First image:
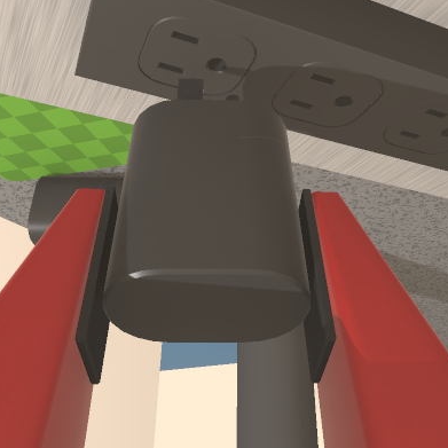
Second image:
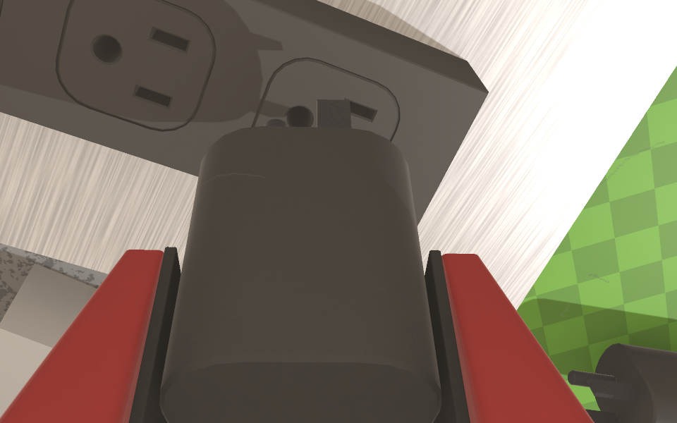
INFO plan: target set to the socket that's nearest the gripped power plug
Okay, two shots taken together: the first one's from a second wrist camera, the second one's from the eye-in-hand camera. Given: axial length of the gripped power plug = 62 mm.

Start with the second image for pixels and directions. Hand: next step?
Swing the gripped power plug's rear end 2 degrees right and 15 degrees to the near side, pivoting on its tip. Roll it 20 degrees clockwise, as seen from its rear end. Move the gripped power plug 4 mm right and 5 mm to the far side. Then guide it straight in.
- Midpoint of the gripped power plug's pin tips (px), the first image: [210, 100]
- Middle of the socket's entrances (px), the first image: [196, 60]
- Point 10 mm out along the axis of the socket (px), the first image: [194, 89]
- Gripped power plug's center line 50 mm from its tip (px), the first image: [208, 254]
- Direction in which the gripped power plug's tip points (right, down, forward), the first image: [-0.02, -0.70, 0.72]
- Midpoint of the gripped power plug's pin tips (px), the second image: [306, 127]
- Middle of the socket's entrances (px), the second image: [324, 128]
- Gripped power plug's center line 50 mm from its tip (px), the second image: [302, 335]
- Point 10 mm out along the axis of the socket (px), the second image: [326, 147]
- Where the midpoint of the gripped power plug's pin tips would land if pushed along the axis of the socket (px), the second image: [305, 108]
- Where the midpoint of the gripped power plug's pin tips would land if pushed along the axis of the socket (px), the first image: [211, 71]
